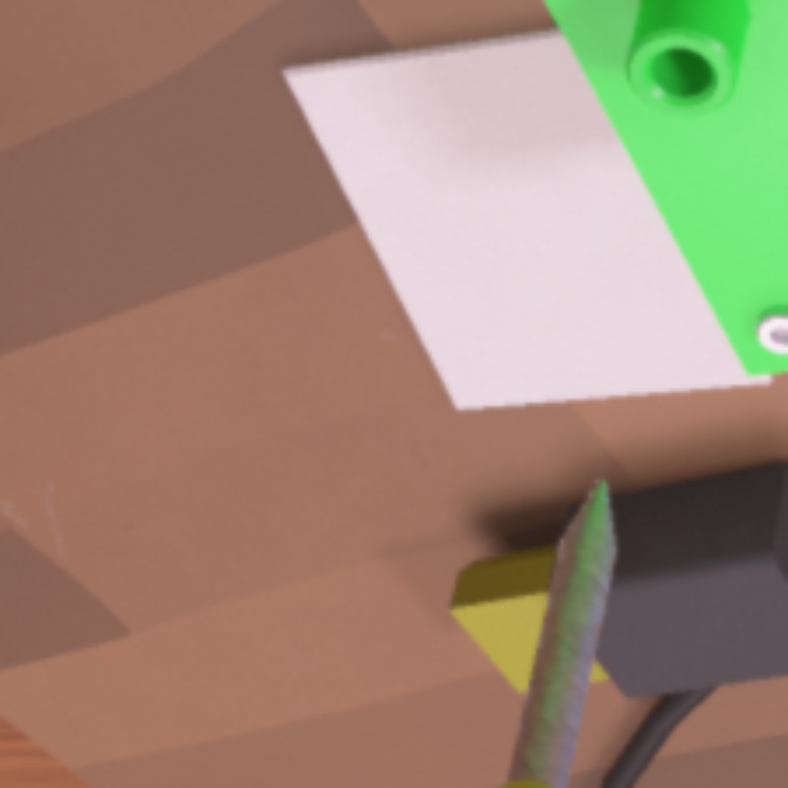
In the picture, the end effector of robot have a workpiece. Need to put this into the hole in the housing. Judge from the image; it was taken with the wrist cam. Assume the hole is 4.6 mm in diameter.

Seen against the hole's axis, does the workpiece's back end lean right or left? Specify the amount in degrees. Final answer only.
0°
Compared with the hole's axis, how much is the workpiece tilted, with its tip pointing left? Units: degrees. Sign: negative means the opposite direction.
0
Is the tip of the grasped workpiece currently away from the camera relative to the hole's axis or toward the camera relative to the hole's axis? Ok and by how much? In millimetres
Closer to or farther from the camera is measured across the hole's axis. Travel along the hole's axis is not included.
Away, 22 mm
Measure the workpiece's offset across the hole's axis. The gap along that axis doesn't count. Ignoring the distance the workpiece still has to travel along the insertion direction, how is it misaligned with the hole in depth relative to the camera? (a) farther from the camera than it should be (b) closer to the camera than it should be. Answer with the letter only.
a
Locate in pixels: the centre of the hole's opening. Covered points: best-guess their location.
[680, 77]
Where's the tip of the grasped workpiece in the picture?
[602, 482]
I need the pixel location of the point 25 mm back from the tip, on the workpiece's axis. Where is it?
[542, 758]
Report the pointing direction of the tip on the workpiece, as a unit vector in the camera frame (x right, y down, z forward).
[0.19, -0.84, 0.51]
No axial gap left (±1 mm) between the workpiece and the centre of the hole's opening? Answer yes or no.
No
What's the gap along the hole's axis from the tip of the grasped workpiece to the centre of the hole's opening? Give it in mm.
20 mm
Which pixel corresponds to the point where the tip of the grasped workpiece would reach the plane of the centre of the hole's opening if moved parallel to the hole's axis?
[645, 287]
